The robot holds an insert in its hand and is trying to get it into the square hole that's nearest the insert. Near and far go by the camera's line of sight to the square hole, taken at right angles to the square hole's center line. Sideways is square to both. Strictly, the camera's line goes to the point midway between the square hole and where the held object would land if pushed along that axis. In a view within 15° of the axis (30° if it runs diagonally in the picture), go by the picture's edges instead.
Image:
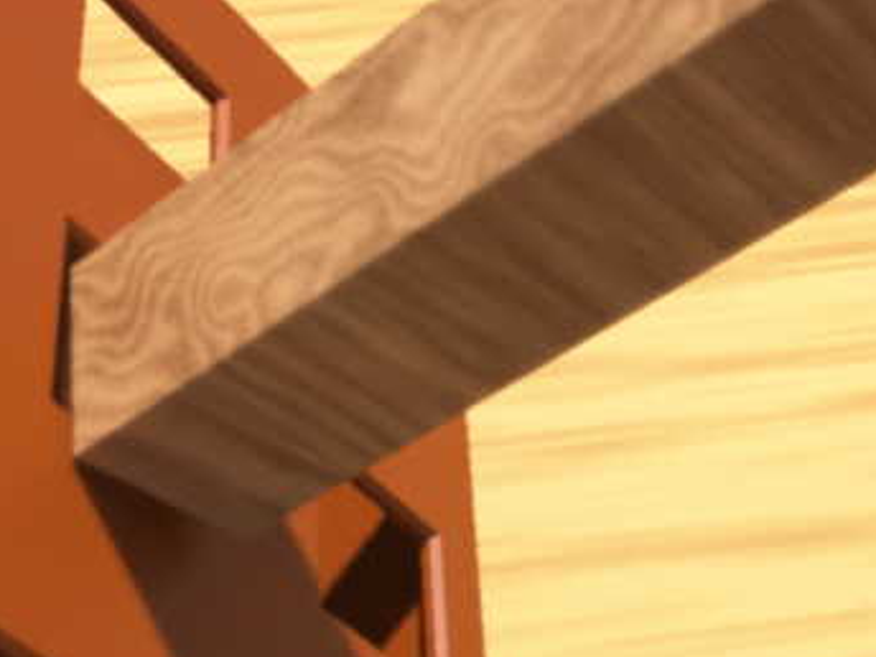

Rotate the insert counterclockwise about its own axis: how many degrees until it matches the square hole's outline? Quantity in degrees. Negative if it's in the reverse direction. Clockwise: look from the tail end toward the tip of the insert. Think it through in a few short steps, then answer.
Across its tip, its midline runs from (73, 365) to (228, 448)
Matched to the square hole, that would run from (73, 355) to (229, 457)
So it's rolled about 7° counterclockwise
So: -7
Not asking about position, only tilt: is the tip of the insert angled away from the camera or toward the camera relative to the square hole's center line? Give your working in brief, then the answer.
If it were straight, the insert would be seen about 59° from end-on
It's seen about 55° from end-on
Its tail end leans 59 - 55 = 4° toward the camera, so its tip points away from the camera
So: away
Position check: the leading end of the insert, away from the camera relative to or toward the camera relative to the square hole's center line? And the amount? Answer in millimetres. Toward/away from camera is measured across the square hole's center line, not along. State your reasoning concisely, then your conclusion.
Tip at (153, 408), square hole at (143, 371)
Gap along the axis ≈ 1.4 mm
Pushed straight in, it lands at (143, 413)
Its miss has a component of 20.4 px toward the camera
Scale that way ≈ 4.78 px/mm
Offset = 20.4 / 4.78 = 4.3 mm
So: 4.3 mm toward
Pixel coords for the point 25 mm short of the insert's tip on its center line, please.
(327, 293)
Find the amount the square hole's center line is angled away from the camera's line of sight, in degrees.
60
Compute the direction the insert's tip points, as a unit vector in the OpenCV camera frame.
[-0.72, 0.40, 0.57]
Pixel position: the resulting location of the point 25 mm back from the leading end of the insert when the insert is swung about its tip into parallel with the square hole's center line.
(344, 304)
